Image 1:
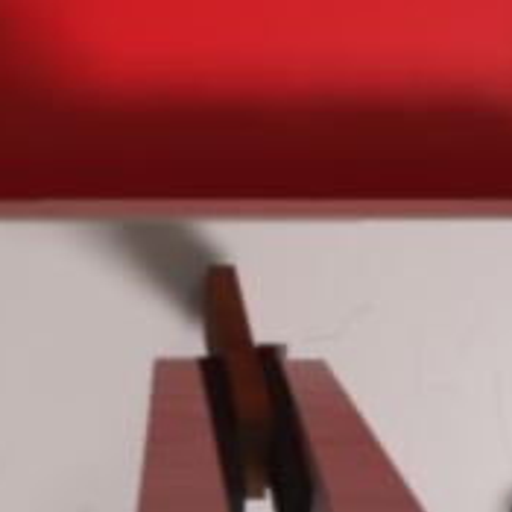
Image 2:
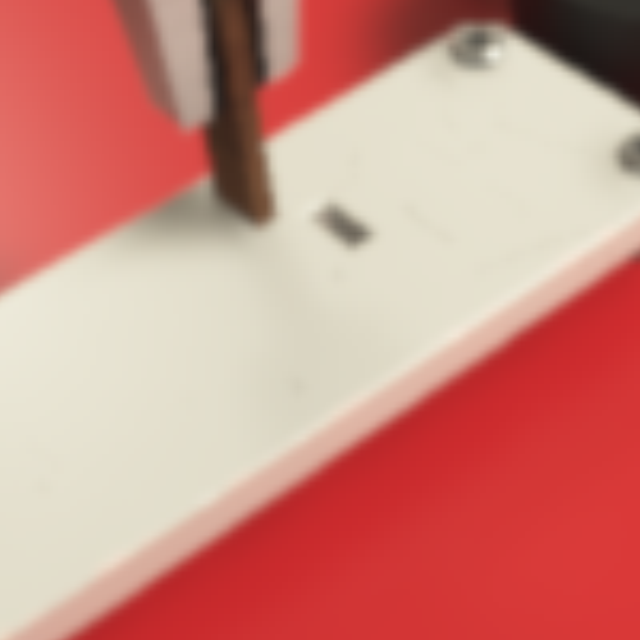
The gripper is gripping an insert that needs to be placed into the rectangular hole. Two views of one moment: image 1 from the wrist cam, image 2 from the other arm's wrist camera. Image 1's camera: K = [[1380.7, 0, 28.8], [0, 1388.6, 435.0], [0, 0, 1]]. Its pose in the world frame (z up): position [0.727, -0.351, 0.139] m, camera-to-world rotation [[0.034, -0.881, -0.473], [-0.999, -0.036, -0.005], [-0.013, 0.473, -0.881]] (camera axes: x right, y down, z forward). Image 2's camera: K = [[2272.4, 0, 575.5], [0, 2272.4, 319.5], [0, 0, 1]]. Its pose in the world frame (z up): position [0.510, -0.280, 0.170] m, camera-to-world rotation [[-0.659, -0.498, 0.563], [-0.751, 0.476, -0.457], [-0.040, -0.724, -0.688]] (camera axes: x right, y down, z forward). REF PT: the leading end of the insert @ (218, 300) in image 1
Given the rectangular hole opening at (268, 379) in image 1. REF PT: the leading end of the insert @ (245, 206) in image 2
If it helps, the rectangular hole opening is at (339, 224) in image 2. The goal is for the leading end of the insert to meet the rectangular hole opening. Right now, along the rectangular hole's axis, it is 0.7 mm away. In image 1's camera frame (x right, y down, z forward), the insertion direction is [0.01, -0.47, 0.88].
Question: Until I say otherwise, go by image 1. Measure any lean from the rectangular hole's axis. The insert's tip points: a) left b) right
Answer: b
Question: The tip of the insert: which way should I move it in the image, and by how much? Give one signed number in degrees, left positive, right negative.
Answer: 2°
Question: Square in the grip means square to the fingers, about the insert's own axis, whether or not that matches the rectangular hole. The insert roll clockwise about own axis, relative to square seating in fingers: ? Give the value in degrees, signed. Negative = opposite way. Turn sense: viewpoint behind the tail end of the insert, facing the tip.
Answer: 0
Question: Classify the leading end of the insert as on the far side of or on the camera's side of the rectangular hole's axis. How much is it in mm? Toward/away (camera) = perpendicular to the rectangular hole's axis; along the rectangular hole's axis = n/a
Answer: 10 mm to the camera's side
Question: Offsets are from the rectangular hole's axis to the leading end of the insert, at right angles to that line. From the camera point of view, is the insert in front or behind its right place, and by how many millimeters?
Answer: In front, 10 mm
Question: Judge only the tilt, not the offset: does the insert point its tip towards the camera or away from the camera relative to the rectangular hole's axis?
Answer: towards
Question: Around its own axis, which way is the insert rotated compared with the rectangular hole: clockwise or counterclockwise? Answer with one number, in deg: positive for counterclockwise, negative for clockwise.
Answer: 0
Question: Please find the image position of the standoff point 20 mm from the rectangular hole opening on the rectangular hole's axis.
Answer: (299, 478)
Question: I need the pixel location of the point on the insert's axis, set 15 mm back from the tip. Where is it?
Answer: (234, 373)
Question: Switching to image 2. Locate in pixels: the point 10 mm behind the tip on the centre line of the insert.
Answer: (233, 135)
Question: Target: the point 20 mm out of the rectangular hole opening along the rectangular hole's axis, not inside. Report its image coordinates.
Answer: (316, 72)
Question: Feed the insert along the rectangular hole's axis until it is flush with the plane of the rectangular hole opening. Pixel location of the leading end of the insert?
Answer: (246, 211)
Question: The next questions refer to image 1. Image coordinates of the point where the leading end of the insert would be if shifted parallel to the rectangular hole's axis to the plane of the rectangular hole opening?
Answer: (218, 298)
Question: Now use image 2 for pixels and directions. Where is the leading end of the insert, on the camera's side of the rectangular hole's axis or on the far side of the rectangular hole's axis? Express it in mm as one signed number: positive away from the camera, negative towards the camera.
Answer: 4
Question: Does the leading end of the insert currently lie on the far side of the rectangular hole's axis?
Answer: yes
